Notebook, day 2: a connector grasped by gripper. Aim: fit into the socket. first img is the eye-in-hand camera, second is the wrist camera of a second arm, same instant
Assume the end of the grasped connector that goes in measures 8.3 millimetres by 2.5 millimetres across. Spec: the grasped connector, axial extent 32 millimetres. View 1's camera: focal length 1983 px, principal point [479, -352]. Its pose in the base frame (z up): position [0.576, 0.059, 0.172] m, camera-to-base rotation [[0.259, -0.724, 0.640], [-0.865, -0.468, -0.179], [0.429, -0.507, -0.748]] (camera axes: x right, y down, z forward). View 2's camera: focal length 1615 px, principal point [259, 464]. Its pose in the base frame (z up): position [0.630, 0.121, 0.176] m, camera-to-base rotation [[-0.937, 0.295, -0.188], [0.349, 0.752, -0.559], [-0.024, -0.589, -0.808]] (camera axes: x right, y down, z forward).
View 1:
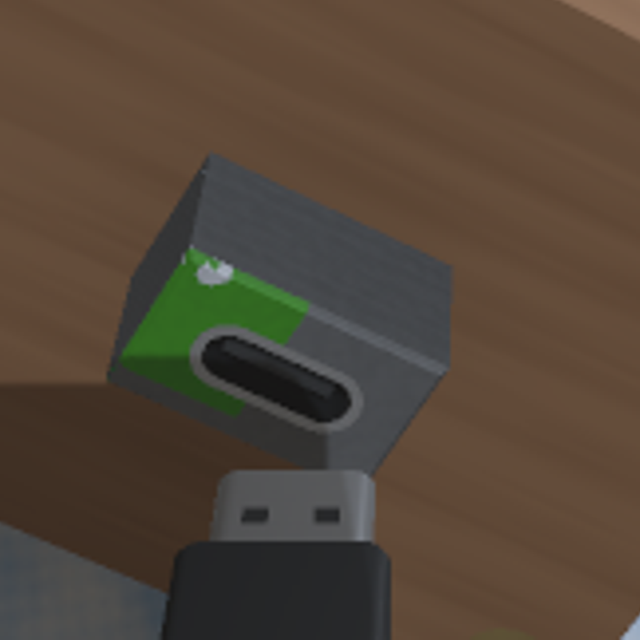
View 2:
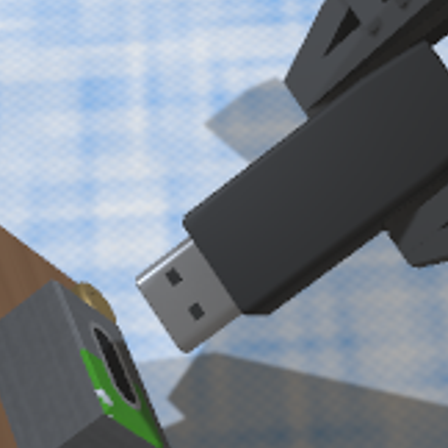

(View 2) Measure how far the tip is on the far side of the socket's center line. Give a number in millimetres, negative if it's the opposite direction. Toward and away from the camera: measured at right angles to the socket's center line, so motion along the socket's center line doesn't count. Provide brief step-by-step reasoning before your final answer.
View 2: tip at [160, 316], socket at [114, 365]
View 1: tip at [297, 485], socket at [276, 379]
Let g be the gap along the axis, d the offset away from view 2's camera, and s the offset downward in view 2
s ≈ -1.0 mm
In view 2 it looks 5.8 mm out along the axis: 0.96 g + 0.29 d = 5.8
In view 1 it looks 5.1 mm out along the axis: 0.66 g + 0.7 d + 0.25 s = 5.1
Solving: g = 5.2 mm, d = 2.7 mm
=> +2.7
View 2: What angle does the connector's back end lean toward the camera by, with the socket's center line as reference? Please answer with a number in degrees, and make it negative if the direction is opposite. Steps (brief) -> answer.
If it were straight, the connector would be seen about 75° from end-on
It's seen about 75° from end-on
Its back end leans 75 - 75 = 0°
=> 0
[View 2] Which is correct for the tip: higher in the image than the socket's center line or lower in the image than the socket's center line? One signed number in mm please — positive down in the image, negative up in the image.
-1.0
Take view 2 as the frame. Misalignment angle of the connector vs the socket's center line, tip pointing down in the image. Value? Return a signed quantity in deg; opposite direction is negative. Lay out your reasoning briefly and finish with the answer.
Tip at [160, 316]
30 mm back along its center line: [436, 108]
If it were straight, that would be at [436, 108]
The difference has a component of 0.0 px up in the image
At about 12.03 px/mm, that's 0.0 / 12.03 = 0.0 mm
Its back end leans asin(0.0 / 30) = 0° that way
=> 0
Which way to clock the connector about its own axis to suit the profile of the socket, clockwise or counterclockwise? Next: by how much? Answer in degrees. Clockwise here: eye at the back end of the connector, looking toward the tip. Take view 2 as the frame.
clockwise, 30°
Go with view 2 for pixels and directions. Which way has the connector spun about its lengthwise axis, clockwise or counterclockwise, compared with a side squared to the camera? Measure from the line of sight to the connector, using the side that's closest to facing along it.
clockwise
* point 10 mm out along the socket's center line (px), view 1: [257, 519]
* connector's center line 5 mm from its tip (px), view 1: [288, 560]
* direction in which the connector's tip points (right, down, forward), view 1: [0.00, -0.36, 0.93]
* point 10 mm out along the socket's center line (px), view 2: [203, 298]
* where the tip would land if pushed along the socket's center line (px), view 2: [114, 351]
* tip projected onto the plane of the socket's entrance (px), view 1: [305, 413]
